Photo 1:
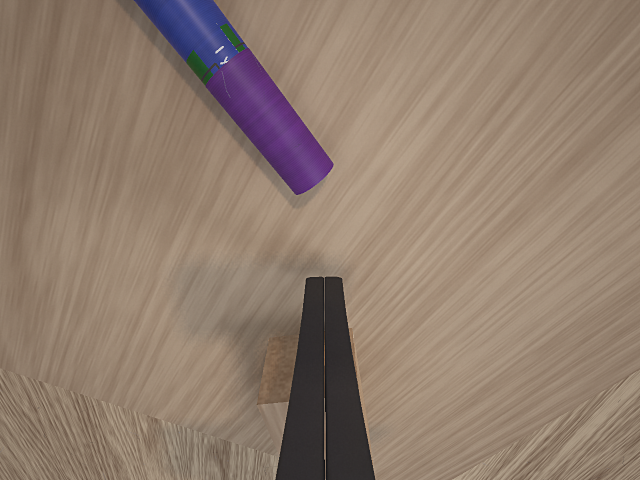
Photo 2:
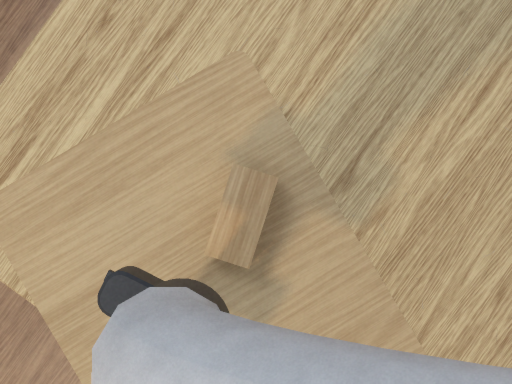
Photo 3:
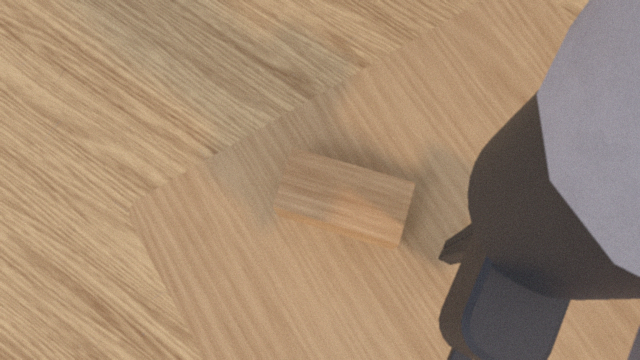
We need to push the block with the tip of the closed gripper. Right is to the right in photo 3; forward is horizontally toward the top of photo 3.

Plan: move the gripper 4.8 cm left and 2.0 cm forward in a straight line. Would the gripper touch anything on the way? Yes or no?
Yes
